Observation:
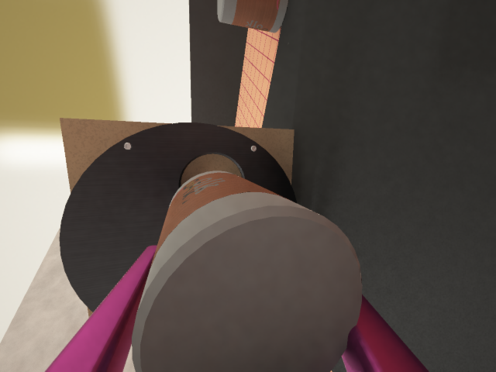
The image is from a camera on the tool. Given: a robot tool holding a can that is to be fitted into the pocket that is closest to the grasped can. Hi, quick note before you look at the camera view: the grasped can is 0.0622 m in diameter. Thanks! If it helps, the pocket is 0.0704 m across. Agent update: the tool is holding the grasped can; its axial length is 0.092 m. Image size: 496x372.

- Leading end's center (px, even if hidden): [216, 215]
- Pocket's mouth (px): [213, 185]
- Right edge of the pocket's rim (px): [243, 184]
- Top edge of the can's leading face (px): [215, 173]
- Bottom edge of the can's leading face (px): [217, 254]
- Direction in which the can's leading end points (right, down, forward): [-0.29, -0.16, 0.94]
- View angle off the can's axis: 20°
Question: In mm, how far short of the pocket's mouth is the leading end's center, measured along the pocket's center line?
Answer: Hard to tell from nearly end-on: probably 84 to 107 mm. A look from the side would settle it.
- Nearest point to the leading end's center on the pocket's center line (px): [229, 207]
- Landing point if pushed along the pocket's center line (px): [205, 190]
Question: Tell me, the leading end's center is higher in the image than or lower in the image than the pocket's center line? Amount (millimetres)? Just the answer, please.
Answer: 4.8 mm lower
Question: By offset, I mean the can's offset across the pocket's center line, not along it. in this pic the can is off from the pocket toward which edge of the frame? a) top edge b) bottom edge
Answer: b
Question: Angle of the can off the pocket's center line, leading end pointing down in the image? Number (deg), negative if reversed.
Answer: 0
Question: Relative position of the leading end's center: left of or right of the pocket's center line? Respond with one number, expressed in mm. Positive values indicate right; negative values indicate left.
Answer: -9.4
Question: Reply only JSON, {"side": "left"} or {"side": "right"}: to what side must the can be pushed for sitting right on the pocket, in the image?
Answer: {"side": "right"}
